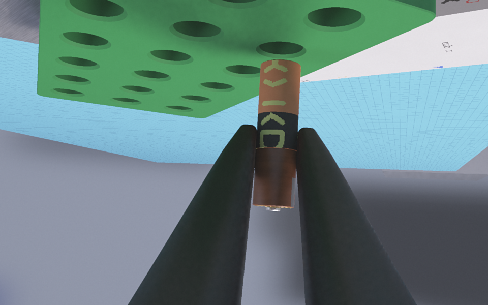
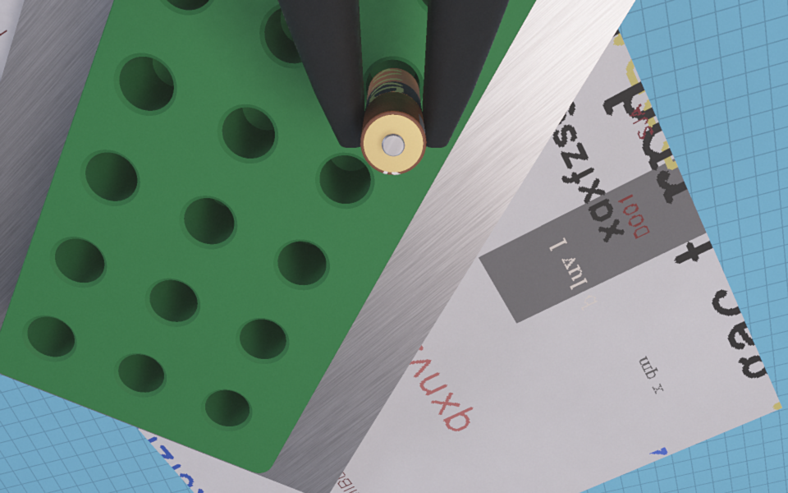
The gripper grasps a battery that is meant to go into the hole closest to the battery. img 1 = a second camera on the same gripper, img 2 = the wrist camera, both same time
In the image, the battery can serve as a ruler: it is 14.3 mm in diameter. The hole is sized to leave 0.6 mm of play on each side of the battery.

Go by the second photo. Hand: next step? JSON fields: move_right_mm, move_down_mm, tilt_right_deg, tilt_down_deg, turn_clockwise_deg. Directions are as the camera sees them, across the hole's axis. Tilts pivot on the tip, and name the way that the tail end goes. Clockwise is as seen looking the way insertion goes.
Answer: {"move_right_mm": -0.2, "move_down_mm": -0.5, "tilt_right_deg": 0, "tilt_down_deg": 0, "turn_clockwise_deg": 0}
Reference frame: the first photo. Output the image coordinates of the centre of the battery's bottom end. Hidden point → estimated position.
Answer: [280, 65]
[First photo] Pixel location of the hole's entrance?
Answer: [280, 50]
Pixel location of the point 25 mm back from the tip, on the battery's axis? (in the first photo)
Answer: [277, 134]
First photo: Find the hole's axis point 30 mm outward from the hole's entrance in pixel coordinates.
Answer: [276, 133]
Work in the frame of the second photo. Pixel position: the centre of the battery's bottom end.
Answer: [393, 93]
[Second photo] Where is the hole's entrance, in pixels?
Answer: [392, 88]
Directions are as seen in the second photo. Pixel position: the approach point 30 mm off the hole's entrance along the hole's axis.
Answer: [392, 114]
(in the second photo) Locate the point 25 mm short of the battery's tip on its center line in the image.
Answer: [393, 115]
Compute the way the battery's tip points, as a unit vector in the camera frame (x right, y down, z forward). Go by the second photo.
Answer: [0.00, -0.40, 0.92]
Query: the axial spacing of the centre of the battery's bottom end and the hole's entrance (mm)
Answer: 5
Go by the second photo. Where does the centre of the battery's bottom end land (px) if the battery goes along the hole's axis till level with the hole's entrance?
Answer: [393, 89]
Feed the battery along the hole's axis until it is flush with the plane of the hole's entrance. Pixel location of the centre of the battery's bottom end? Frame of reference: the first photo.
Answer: [281, 51]
